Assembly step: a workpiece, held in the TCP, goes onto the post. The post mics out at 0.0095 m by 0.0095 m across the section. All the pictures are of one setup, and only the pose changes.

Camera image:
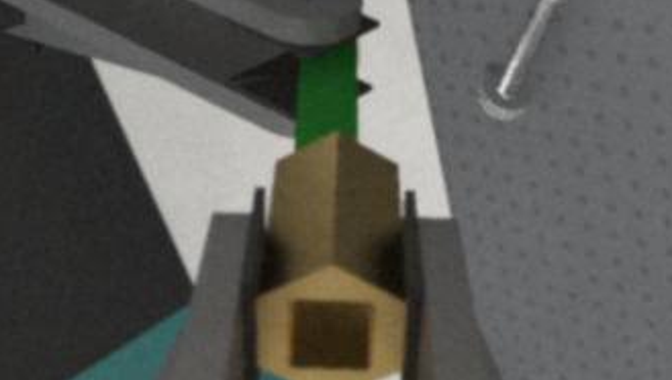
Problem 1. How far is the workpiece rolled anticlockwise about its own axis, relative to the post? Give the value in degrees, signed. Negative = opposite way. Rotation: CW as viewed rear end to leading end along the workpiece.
-1
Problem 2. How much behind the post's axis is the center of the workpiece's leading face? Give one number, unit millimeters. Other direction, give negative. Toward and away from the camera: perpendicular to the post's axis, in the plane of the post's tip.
-1
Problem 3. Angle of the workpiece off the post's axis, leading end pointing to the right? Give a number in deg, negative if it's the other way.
1
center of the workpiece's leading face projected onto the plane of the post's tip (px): [337, 153]
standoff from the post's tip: 11 mm

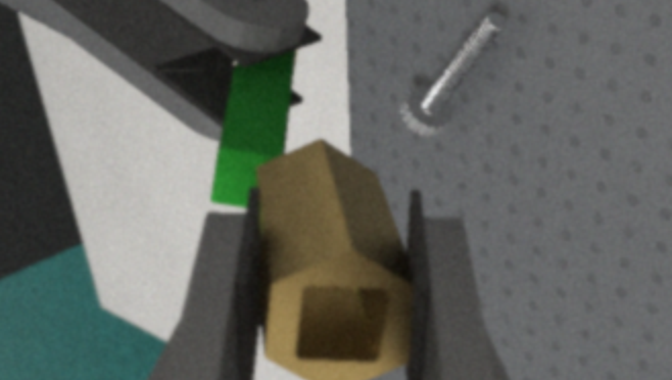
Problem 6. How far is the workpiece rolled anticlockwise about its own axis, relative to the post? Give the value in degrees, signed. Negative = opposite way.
4
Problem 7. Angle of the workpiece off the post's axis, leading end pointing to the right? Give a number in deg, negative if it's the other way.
-7
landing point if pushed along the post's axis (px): [314, 187]
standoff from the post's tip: 3 mm

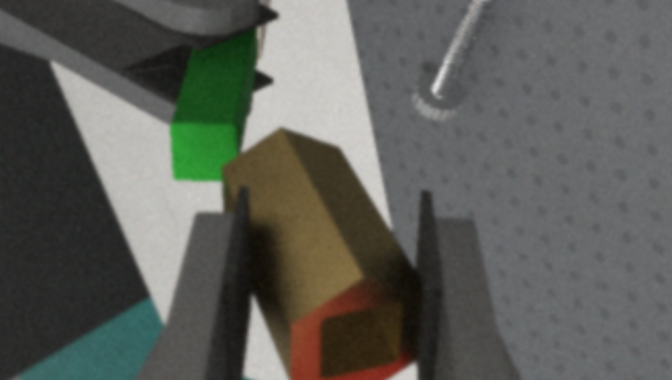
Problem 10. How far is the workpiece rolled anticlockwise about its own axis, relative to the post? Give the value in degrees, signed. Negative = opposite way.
1
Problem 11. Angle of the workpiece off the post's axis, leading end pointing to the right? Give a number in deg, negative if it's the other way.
-20
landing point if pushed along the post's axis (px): [283, 156]
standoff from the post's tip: 8 mm
